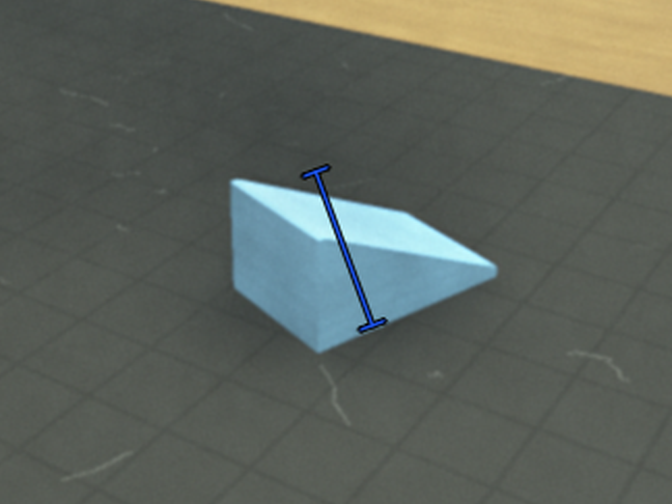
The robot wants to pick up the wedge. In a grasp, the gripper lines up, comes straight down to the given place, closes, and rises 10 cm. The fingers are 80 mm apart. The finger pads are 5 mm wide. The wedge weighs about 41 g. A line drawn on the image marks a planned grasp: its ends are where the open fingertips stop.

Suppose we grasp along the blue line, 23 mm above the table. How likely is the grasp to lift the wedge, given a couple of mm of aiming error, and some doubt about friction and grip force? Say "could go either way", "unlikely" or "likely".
unlikely
